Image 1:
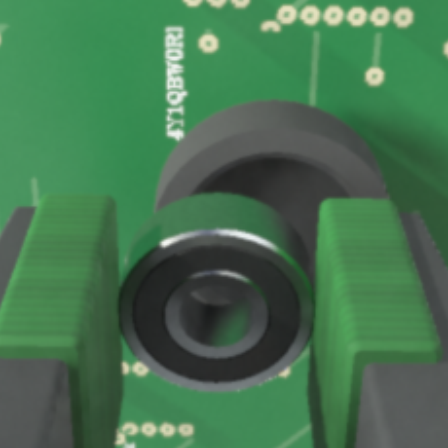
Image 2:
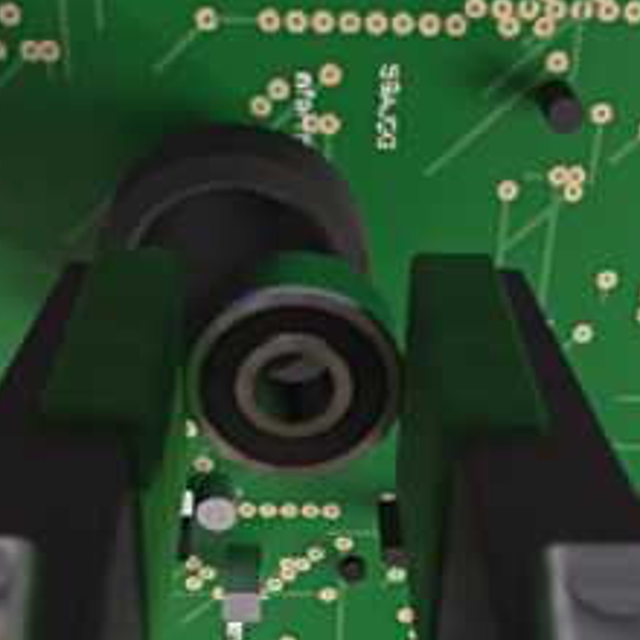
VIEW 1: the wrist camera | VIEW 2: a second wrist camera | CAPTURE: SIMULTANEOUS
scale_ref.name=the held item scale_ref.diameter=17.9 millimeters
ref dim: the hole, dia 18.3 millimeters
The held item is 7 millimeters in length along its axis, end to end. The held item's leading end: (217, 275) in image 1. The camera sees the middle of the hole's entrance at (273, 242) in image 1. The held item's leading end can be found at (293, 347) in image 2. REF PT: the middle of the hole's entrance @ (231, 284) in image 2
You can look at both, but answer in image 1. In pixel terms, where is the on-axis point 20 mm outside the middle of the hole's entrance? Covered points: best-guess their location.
(283, 352)
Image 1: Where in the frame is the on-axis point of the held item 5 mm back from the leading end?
(216, 305)
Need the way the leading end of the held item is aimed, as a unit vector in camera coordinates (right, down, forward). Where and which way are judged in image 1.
[-0.01, -0.53, 0.85]
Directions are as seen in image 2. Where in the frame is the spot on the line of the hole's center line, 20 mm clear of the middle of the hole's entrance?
(216, 407)
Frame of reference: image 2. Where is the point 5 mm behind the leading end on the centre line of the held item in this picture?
(293, 377)
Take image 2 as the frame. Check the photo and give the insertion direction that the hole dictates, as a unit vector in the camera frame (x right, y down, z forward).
[-0.02, -0.49, 0.87]
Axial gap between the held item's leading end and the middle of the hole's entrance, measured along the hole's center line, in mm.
9.0 mm
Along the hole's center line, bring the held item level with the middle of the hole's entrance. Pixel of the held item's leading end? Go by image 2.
(294, 296)
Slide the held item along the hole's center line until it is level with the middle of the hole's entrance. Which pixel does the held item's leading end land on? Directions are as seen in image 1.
(218, 231)
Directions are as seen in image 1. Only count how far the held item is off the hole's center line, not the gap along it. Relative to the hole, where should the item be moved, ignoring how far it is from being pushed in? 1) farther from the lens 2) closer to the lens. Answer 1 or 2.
1
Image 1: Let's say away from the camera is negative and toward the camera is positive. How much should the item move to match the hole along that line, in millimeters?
-1.5 mm
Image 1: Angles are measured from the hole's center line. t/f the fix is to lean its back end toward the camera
true
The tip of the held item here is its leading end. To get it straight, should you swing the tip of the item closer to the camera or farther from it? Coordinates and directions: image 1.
farther
